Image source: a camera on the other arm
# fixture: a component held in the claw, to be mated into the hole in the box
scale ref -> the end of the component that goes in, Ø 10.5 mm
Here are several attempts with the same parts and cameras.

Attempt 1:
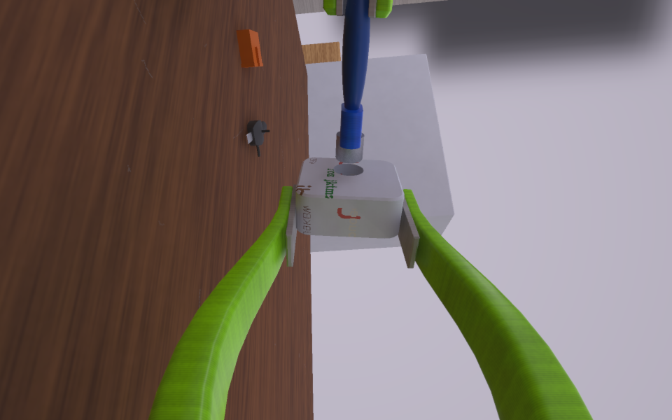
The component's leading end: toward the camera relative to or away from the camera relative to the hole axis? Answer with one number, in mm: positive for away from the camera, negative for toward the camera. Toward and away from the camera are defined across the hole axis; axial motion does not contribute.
0

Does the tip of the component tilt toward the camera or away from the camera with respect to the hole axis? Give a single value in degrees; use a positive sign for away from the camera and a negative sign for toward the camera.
0

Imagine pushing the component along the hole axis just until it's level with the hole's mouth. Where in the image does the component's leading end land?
(348, 169)

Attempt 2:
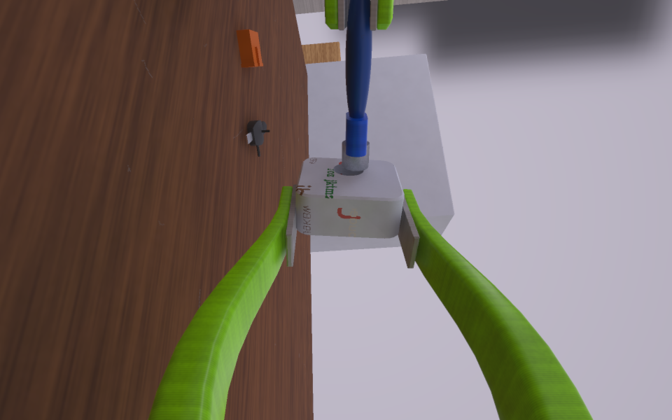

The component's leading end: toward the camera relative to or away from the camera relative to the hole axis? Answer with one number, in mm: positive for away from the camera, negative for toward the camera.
0

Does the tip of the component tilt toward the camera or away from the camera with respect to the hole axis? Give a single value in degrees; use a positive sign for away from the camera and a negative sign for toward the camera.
-2

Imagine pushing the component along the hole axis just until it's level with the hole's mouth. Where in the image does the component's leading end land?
(354, 170)
